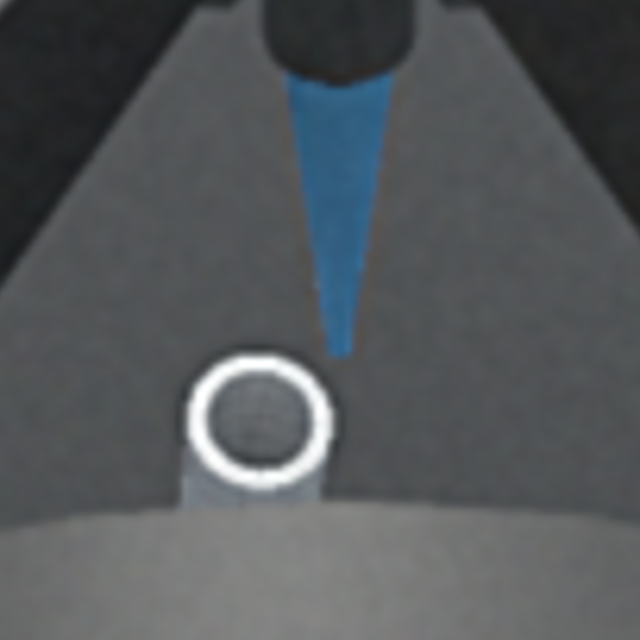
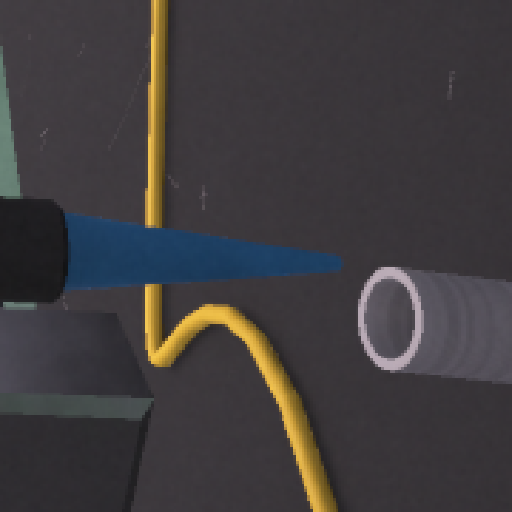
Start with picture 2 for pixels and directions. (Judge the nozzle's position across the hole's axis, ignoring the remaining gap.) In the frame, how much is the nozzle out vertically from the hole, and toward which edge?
6 mm, toward the top edge
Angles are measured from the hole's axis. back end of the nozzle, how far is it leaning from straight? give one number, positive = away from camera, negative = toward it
+5°
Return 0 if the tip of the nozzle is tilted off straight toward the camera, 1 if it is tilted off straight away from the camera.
0
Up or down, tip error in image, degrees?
Up 4°
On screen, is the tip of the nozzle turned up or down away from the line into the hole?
up
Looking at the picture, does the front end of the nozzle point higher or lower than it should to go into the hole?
higher
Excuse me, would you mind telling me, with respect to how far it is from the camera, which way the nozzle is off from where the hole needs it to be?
Too near the camera
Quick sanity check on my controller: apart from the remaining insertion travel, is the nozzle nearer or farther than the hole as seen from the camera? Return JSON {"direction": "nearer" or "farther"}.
{"direction": "nearer"}
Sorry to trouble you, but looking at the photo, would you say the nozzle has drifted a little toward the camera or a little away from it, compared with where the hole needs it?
toward
